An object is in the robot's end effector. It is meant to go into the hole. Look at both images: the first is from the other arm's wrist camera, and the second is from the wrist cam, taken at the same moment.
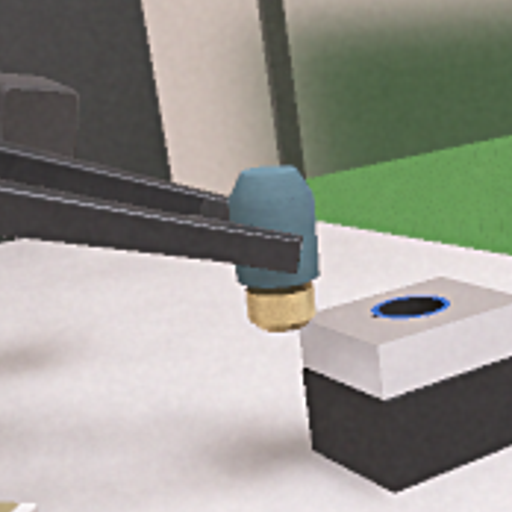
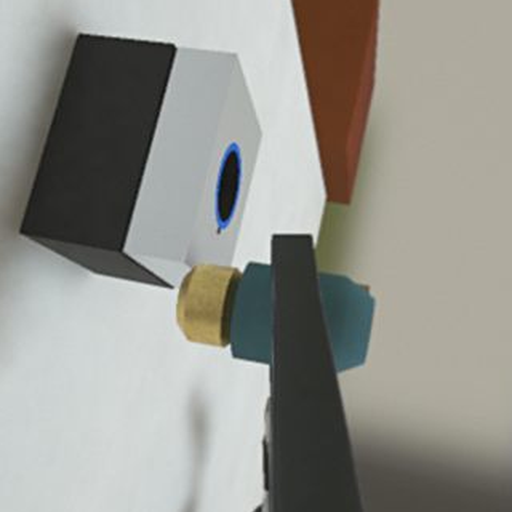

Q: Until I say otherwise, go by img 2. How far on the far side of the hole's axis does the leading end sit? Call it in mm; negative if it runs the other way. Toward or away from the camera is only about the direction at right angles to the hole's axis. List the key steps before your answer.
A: Img 2: leading end at (185, 300), hole at (228, 186)
Img 1: leading end at (283, 325), hole at (410, 306)
Let g be the gap along the axis, d the offset away from img 2's camera, and s the offset downward in img 2
s ≈ 29.7 mm
In img 2 it looks -6.3 mm out along the axis: 0.96 g + 0.27 d - 0.03 s = -6.3
In img 1 it looks -36.1 mm across the axis (right is positive): 0.75 d - 0.66 s = -36.1
Solving: g = 0.6 mm, d = -22.0 mm
Answer: -22.0

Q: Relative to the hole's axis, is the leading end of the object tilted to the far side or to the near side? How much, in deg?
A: 2° to the near side

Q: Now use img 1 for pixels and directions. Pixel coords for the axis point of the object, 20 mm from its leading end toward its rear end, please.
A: (276, 255)

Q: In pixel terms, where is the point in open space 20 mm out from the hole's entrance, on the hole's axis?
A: (404, 238)

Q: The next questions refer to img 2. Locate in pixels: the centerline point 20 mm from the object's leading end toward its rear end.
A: (268, 314)

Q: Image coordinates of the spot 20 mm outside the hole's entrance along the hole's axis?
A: (301, 198)

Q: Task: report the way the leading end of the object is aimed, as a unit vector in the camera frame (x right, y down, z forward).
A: [-0.97, -0.16, 0.16]

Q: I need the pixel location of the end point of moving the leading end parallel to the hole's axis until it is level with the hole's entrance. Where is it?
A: (183, 299)

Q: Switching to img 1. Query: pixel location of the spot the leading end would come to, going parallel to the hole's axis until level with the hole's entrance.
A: (283, 326)

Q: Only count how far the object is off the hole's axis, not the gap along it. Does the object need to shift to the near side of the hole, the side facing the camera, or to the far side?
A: far

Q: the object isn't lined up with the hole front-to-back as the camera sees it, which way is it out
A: forward, toward the camera
